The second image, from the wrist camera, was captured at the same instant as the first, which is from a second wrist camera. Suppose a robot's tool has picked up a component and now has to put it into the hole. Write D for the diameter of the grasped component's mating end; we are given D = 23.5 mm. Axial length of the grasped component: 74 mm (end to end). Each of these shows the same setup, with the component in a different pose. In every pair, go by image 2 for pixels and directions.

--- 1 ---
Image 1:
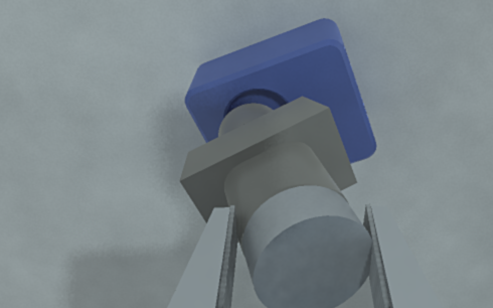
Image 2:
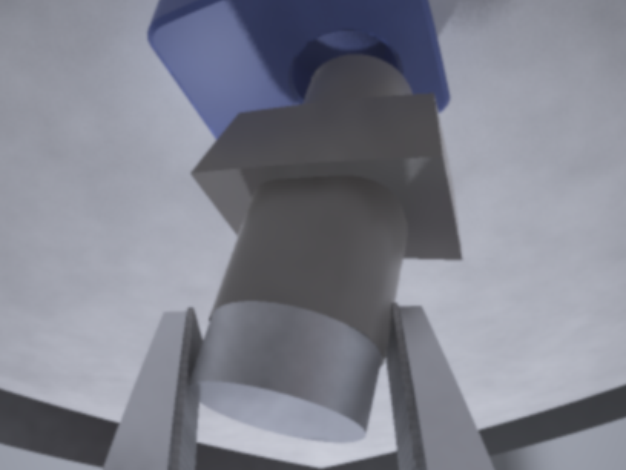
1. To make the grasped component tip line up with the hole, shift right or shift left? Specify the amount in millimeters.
Left, 3 mm
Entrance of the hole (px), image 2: [346, 77]

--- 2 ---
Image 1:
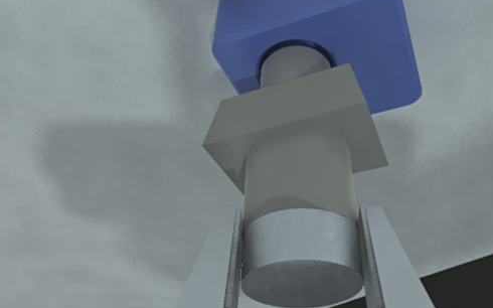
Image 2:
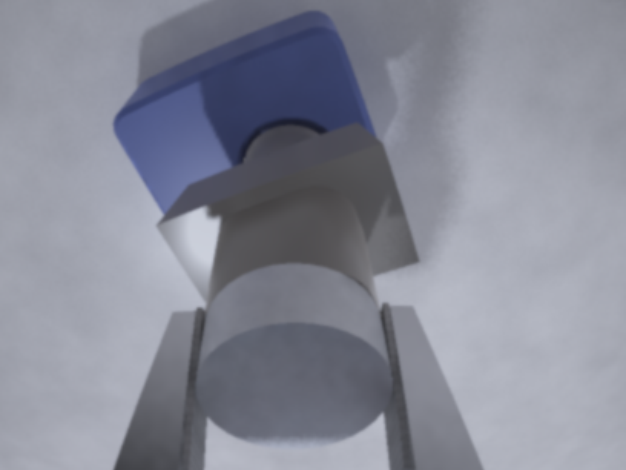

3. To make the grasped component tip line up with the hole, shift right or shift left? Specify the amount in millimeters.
0 mm
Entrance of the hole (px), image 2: [290, 165]
